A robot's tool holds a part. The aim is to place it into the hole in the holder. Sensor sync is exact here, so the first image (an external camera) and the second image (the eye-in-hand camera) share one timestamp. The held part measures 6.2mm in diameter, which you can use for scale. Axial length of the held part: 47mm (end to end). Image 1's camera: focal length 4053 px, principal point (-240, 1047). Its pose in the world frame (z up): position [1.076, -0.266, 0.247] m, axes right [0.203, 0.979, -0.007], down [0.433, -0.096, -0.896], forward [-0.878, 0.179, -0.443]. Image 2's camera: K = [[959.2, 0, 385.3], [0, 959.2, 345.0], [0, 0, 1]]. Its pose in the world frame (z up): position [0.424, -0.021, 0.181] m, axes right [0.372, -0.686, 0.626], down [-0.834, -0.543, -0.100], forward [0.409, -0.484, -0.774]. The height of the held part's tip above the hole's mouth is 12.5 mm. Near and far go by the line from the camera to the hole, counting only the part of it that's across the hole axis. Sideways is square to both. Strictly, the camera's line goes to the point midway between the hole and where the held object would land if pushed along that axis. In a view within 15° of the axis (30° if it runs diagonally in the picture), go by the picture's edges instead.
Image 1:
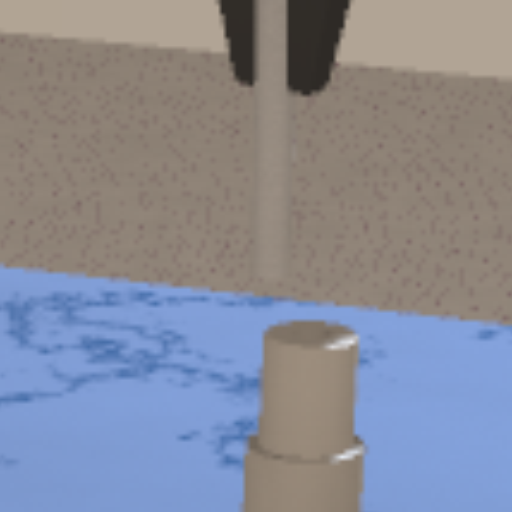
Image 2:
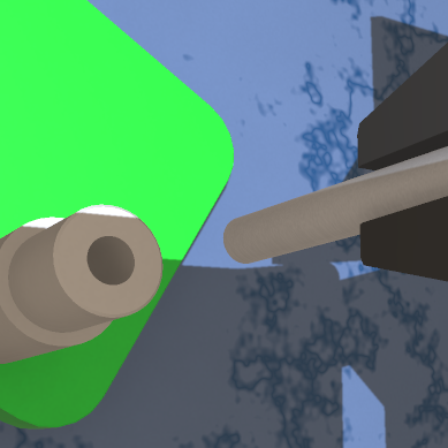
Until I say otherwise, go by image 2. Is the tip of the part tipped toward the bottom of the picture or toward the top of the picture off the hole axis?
up
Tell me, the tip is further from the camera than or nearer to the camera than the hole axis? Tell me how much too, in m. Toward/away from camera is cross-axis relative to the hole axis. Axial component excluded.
further, 0.013 m
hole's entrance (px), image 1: (311, 333)
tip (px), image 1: (270, 274)
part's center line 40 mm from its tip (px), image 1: (276, 16)
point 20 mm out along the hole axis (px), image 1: (318, 210)
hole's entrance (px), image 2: (111, 260)
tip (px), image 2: (243, 240)
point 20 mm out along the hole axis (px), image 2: (180, 231)
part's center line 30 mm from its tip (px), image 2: (387, 197)
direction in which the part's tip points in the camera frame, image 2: [-0.63, 0.07, 0.77]
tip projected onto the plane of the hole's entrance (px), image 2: (198, 256)
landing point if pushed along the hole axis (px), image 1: (266, 351)
